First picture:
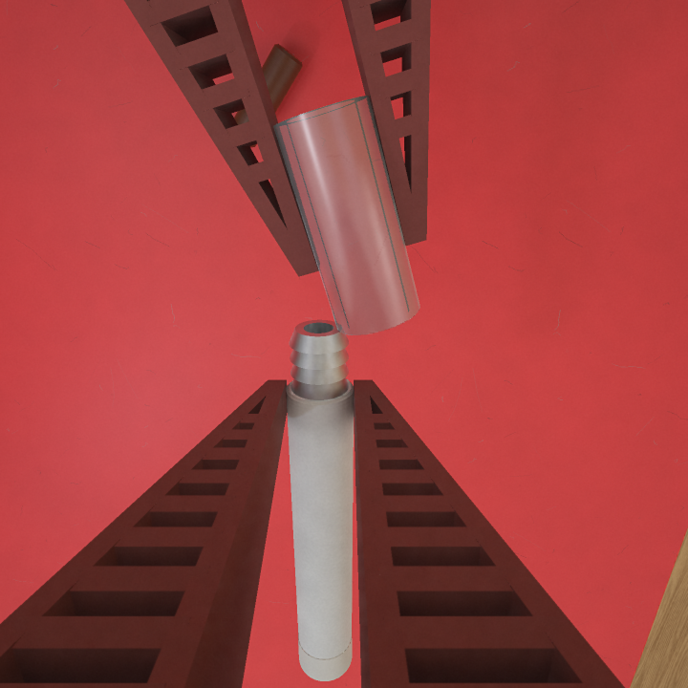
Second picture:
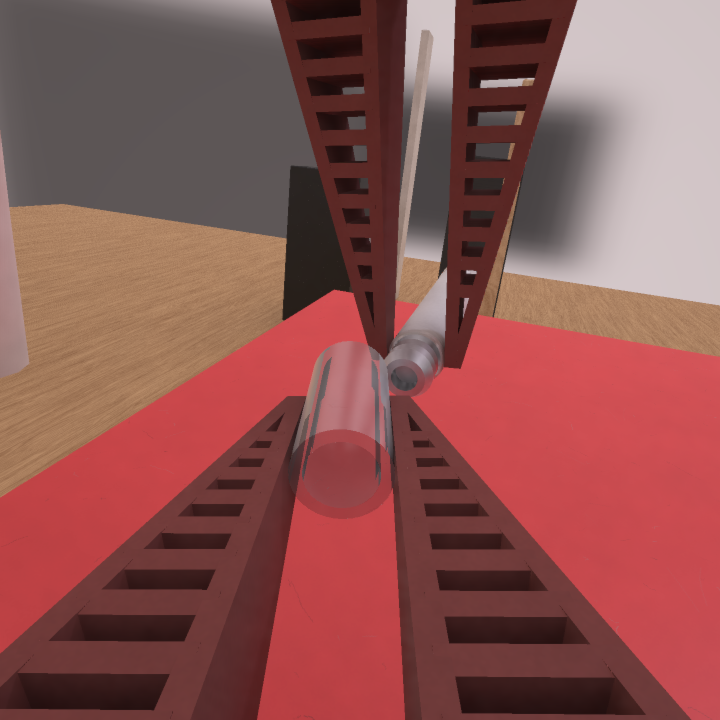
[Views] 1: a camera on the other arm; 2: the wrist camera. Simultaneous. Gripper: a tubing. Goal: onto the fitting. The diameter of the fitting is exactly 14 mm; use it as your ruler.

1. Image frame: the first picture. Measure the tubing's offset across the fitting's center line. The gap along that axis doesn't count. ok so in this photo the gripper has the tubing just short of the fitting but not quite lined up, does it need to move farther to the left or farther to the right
farther to the left
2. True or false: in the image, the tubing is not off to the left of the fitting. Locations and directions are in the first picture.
True
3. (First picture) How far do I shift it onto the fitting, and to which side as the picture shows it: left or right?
13.7 mm to the left
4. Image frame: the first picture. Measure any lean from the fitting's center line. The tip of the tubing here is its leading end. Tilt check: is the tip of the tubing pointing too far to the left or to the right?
right
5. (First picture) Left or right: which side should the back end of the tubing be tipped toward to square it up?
Right
